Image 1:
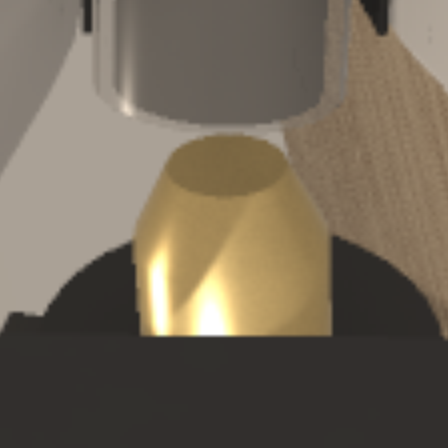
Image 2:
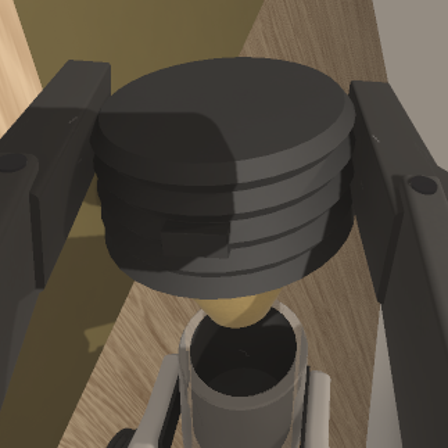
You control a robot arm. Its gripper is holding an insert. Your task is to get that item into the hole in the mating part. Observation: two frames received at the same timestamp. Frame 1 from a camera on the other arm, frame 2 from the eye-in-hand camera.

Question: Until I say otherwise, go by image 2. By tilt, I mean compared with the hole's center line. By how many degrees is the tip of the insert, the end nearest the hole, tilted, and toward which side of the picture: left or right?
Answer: 4° to the right

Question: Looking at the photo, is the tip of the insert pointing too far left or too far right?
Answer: It's pointing too far right.

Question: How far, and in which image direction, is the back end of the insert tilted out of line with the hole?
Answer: 4° to the left

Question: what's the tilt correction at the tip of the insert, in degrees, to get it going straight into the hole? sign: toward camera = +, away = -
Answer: -6°

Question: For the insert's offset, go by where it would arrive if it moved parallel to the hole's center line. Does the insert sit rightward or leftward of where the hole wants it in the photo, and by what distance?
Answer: Leftward, 1 mm

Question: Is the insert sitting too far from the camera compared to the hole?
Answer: Yes

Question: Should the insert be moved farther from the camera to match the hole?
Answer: No
